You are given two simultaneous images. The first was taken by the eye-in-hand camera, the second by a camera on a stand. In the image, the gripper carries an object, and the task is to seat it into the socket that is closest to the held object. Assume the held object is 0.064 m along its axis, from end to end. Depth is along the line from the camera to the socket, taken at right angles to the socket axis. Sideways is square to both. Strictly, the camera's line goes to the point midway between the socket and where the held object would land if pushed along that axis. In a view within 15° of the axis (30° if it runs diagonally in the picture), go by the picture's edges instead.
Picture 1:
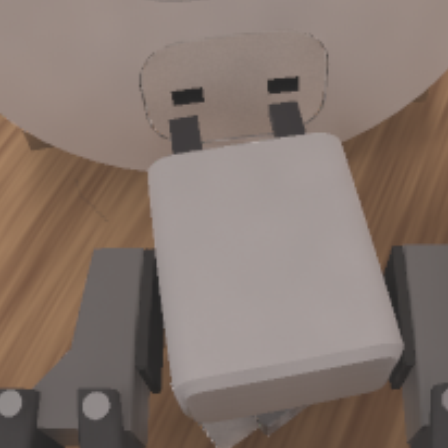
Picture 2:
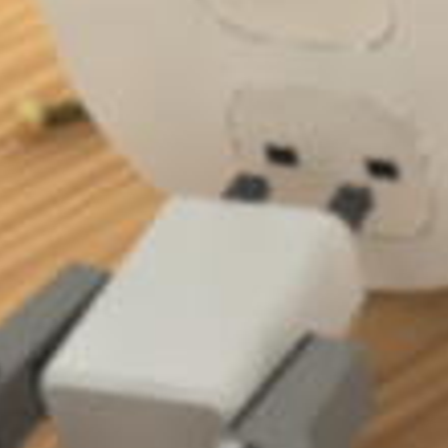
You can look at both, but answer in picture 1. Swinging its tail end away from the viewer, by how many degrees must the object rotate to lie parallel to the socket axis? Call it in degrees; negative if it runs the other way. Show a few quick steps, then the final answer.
If it were straight, the object would be seen about 47° from end-on
It's seen about 47° from end-on
Its tail end leans 47 - 47 = 0°
Answer: 0
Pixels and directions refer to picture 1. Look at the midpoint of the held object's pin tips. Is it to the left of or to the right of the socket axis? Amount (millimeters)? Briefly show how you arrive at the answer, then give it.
Tip at (233, 114), socket at (235, 90)
Gap along the axis ≈ 7.5 mm
Pushed straight in, it lands at (229, 90)
Its miss has a component of 5.8 px to the left
Scale that way ≈ 4.4 px/mm
Offset = 5.8 / 4.4 = 1.3 mm
Answer: left, 1.3 mm
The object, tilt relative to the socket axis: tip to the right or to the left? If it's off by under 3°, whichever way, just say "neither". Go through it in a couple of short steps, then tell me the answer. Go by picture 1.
Tip at (233, 114)
50 mm back along its center line: (275, 318)
If it were straight, that would be at (265, 320)
The difference has a component of 10.7 px to the right
At about 5.57 px/mm, that's 10.7 / 5.57 = 1.9 mm
Its tail end leans asin(1.9 / 50) = 2° that way, so its tip points to the left
Answer: neither
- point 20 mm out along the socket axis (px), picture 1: (246, 157)
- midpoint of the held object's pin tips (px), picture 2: (306, 186)
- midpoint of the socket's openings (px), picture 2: (331, 162)
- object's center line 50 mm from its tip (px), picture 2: (181, 376)
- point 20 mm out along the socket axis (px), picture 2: (282, 232)
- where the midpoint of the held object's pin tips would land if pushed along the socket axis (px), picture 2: (325, 160)
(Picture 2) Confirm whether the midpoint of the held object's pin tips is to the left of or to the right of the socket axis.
left
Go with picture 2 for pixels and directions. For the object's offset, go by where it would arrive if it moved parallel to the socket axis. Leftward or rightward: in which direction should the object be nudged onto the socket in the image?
Rightward
